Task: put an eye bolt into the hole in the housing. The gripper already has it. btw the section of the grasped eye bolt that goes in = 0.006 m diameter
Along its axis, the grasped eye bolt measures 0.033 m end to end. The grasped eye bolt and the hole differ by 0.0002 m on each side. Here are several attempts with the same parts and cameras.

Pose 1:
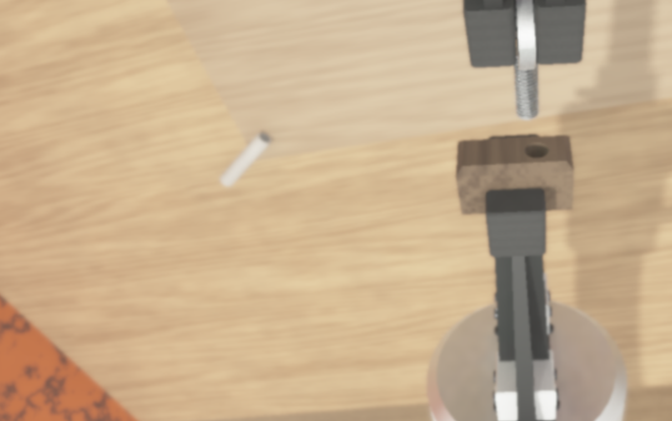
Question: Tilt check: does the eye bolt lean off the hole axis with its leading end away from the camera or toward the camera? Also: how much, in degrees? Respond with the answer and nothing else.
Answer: 0°

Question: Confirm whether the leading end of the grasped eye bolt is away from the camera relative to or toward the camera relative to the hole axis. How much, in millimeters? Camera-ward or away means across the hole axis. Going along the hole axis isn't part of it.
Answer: Away, 3.8 mm

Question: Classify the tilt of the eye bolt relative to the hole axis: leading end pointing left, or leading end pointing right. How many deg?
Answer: 0°
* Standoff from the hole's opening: 8.9 mm

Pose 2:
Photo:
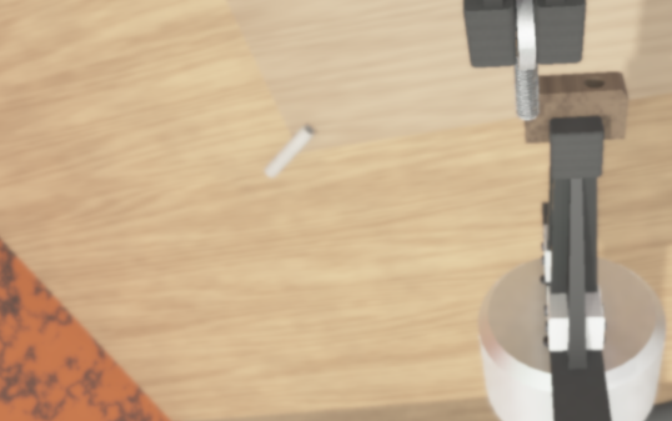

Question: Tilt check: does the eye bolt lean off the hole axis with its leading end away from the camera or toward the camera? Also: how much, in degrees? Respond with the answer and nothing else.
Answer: Away, 3°

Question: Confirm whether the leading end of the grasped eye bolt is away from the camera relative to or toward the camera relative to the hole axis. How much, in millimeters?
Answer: Toward, 28.6 mm

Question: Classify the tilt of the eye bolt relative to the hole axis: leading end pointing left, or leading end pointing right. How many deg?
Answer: Left, 1°
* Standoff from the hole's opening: 9.0 mm

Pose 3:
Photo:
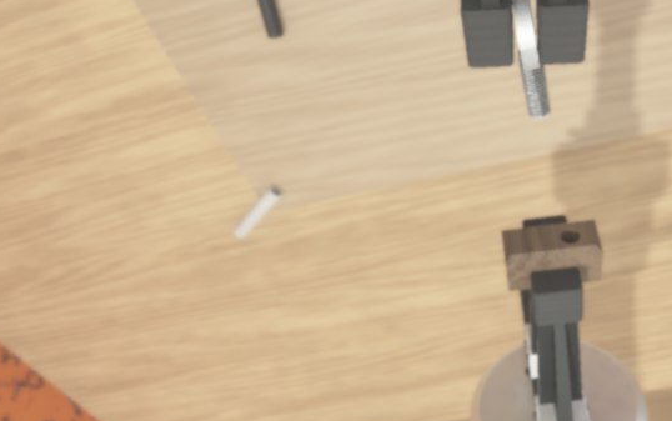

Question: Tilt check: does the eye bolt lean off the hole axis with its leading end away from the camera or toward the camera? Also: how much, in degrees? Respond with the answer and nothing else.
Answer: 0°

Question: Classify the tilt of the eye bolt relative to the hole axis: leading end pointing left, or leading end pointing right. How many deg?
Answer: Right, 6°
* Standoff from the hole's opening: 48.0 mm
